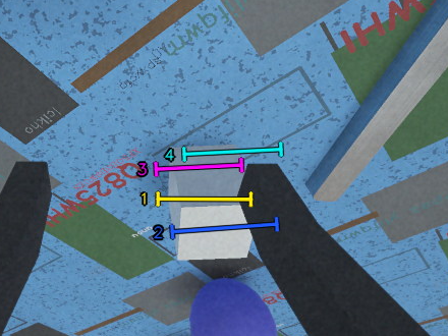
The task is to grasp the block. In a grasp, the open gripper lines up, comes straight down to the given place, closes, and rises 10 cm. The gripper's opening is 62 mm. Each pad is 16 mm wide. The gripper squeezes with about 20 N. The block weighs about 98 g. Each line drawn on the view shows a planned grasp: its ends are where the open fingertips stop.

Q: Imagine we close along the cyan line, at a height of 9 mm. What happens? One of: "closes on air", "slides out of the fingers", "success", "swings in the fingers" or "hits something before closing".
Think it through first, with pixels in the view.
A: Open fingertips: [184, 154] and [280, 149]
Way in: a finger hits the block at [194, 213].
Answer: hits something before closing
